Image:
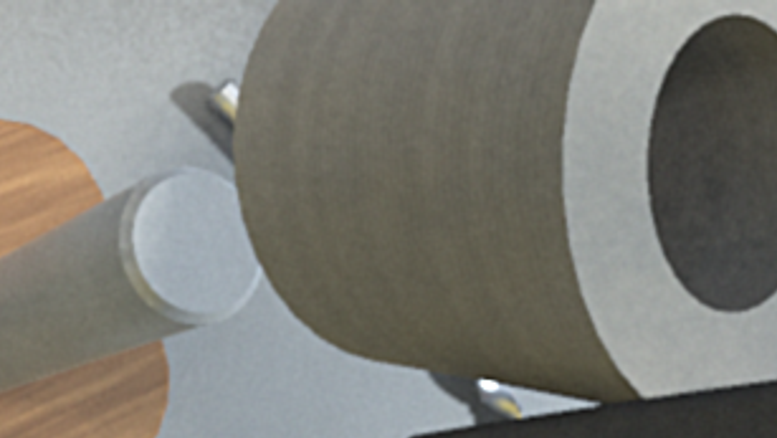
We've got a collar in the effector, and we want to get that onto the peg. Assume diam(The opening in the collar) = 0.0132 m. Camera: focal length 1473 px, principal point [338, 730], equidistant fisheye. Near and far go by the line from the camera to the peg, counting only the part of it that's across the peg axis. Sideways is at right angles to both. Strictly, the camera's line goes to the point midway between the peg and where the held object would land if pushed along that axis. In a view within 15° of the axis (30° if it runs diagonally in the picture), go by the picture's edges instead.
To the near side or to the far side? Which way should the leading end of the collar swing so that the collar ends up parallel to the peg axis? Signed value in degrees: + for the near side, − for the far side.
0

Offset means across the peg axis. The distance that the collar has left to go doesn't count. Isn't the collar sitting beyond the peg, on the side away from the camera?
No
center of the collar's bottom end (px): [409, 149]
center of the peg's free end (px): [198, 242]
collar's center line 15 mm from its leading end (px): [628, 156]
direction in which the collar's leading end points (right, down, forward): [-0.64, -0.30, 0.71]
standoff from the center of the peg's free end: 25.1 mm
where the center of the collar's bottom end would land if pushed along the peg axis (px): [183, 239]
